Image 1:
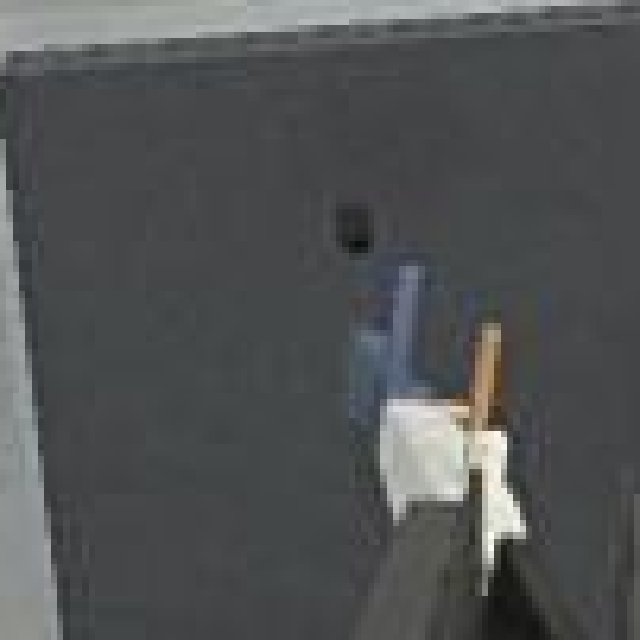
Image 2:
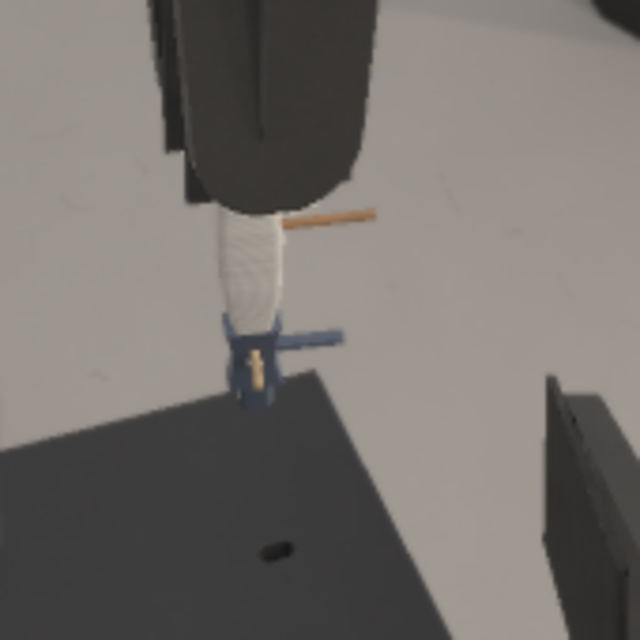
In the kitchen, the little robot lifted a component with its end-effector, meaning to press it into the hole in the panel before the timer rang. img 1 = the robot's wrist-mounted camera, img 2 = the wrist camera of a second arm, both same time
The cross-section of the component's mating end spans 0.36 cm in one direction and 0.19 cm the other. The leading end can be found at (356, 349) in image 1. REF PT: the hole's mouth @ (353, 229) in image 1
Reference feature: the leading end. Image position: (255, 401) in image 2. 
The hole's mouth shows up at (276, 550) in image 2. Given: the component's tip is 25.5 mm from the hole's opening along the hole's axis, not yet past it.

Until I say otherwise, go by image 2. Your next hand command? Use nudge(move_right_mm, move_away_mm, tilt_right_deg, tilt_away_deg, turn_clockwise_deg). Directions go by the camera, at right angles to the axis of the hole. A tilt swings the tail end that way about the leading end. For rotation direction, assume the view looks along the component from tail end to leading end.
nudge(2.2, 0.6, 1, 12, -13)
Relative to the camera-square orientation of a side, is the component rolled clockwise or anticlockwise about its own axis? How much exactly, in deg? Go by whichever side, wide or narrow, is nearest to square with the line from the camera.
Can't tell exactly from this view: probably between 26° clockwise and 9° anticlockwise. I'd look again from closer, or from another side.
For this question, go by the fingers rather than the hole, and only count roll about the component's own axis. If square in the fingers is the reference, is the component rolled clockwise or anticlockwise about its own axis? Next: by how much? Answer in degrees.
Hard to tell from this view: somewhere between 36° clockwise and 5° clockwise. I'd look again from closer, or from another side.
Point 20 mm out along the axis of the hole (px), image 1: (354, 297)
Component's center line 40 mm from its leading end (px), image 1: (498, 583)
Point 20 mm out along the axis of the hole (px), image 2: (276, 432)
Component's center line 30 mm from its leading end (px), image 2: (248, 234)
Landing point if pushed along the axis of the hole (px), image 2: (257, 555)
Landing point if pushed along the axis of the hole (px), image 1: (354, 258)
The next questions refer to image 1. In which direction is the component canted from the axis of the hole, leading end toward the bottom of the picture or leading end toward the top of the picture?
Up
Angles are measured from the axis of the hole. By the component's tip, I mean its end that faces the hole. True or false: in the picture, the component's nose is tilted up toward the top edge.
True
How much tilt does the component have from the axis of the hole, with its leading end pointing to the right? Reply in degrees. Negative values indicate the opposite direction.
-11
